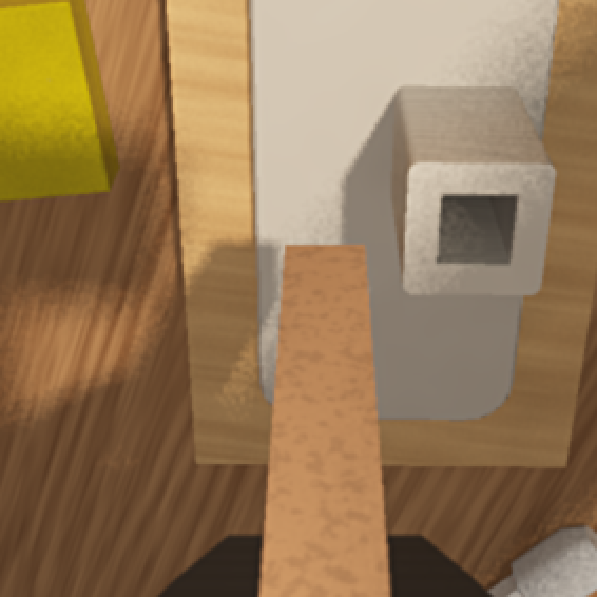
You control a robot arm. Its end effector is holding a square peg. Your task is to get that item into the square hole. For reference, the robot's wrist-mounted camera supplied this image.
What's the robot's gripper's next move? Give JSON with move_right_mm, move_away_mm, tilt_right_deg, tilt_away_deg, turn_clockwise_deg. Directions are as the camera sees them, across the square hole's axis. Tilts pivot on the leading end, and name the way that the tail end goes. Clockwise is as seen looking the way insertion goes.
{"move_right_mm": 25.7, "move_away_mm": 4.8, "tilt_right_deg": 0, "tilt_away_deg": 0, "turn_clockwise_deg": 1}
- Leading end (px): (325, 280)
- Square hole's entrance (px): (476, 231)
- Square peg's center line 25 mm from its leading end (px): (325, 363)
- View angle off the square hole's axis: 26 degrees
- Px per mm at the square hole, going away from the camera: 5.3
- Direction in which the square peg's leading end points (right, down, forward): [0.00, -0.53, 0.85]
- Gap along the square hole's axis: 19.6 mm
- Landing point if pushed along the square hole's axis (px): (325, 228)
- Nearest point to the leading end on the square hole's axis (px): (491, 283)
